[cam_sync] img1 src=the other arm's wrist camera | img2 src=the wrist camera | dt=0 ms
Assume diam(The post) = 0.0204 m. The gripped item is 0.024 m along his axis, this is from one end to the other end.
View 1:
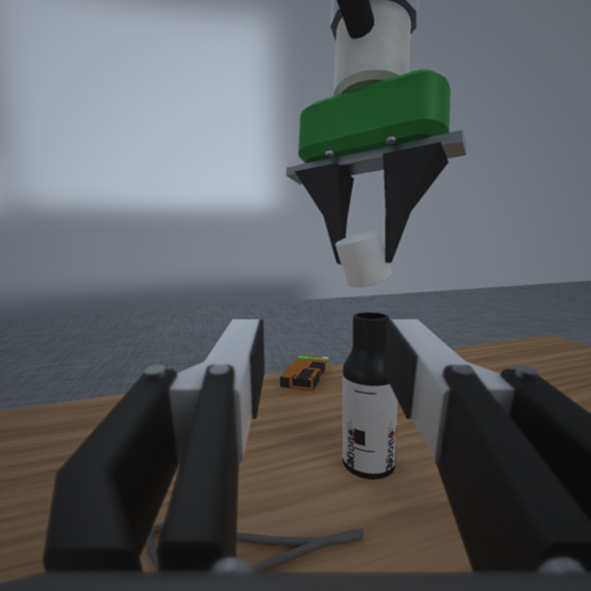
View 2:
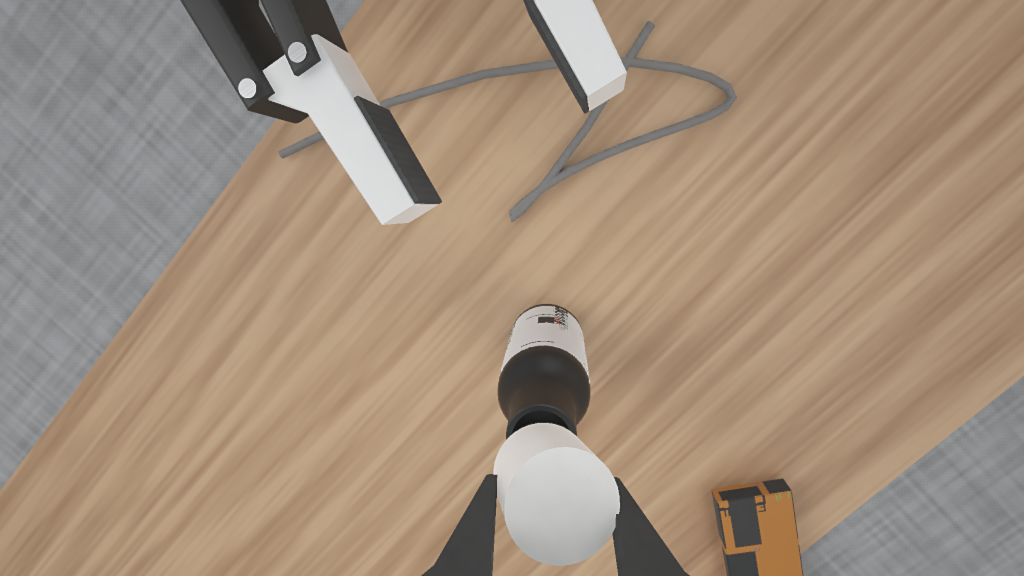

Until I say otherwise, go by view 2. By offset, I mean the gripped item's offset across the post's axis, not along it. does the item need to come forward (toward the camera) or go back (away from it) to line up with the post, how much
back, 2 mm
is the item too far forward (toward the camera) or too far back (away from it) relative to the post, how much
too far forward, 2 mm
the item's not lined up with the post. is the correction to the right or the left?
to the left
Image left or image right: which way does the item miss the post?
Image right
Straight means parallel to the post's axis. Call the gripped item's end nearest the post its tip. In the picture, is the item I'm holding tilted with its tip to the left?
Yes
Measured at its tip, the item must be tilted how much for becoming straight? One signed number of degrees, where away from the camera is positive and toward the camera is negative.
-15°
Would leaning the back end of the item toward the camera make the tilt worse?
Yes
